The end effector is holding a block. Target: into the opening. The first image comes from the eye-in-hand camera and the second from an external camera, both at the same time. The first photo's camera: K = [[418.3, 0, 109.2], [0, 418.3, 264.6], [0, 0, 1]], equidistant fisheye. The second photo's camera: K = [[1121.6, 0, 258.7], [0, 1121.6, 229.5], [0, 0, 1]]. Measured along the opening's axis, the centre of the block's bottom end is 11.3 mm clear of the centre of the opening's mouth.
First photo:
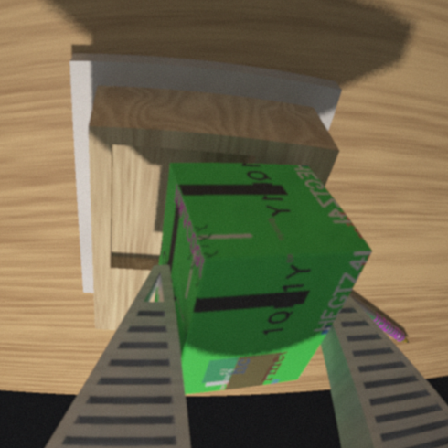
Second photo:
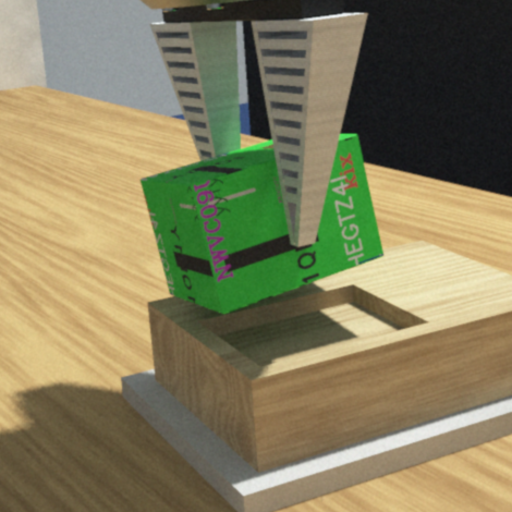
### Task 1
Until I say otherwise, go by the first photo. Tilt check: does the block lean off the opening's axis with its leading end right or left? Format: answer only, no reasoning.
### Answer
left
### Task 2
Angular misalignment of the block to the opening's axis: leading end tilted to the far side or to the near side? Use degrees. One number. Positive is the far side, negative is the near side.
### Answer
4
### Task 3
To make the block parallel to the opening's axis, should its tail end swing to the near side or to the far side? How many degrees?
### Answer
4° to the far side
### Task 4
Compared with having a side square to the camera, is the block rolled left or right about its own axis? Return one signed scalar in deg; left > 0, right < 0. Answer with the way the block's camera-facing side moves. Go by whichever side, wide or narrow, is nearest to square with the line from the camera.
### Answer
-29
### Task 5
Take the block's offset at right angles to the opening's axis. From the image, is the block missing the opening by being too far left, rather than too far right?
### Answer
No
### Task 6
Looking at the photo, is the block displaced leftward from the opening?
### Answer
No
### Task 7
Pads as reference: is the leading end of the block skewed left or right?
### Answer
left
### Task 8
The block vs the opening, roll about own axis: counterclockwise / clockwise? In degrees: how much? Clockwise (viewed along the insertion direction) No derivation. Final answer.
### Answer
0°
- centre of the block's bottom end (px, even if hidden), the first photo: (225, 238)
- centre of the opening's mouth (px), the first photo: (174, 218)
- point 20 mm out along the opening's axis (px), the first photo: (176, 262)
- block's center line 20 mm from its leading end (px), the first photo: (244, 282)
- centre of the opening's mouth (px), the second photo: (310, 321)
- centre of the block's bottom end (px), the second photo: (274, 276)
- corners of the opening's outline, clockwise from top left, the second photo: (197, 321), (353, 284), (429, 322), (260, 366)
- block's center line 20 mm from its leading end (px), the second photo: (260, 216)
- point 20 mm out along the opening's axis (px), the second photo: (307, 260)
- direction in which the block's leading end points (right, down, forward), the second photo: [0.23, 0.95, 0.19]
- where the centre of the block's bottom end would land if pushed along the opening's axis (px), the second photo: (276, 309)
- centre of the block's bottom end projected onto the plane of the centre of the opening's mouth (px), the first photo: (221, 214)
